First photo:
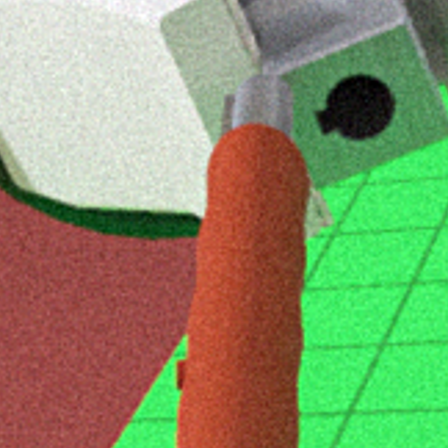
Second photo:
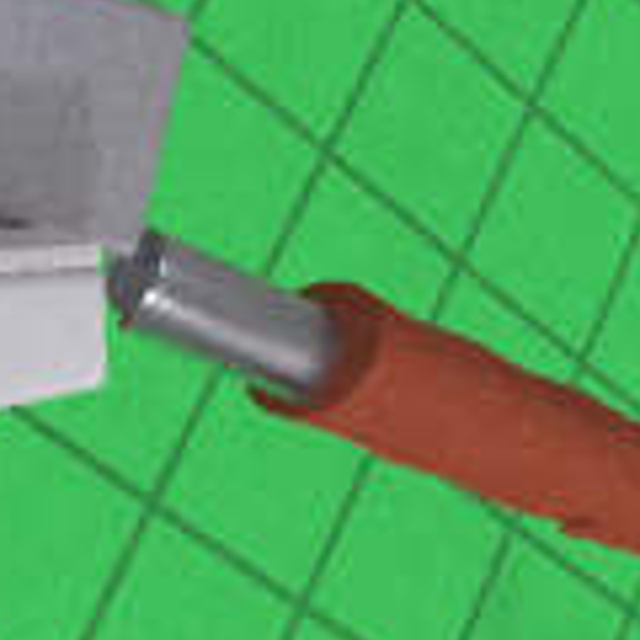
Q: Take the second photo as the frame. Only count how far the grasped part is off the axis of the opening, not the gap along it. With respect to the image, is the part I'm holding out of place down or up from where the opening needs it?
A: down

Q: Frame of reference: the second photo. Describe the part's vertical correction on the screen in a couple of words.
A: Move it up

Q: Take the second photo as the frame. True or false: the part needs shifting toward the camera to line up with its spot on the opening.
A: False

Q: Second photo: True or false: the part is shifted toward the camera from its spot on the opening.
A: True

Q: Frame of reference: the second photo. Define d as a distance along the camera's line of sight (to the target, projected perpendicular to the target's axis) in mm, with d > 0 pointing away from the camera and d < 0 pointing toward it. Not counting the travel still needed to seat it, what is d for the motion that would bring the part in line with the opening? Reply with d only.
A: 4.3

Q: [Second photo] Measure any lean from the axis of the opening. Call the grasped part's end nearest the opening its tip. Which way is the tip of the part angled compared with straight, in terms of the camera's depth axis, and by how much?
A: Toward the camera, 7°

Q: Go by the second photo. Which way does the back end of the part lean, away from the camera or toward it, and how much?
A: Away from the camera, 7 degrees.

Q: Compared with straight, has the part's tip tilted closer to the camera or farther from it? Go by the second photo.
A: Closer to the camera.

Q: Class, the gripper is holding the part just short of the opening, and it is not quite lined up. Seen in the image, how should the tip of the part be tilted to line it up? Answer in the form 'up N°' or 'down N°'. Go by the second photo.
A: down 9°

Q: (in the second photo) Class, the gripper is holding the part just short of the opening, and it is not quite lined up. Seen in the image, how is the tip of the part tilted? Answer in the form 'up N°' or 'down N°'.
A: up 9°

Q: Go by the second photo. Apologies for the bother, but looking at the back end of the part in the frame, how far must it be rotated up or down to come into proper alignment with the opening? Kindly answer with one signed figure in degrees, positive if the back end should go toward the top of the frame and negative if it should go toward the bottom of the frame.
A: +9°
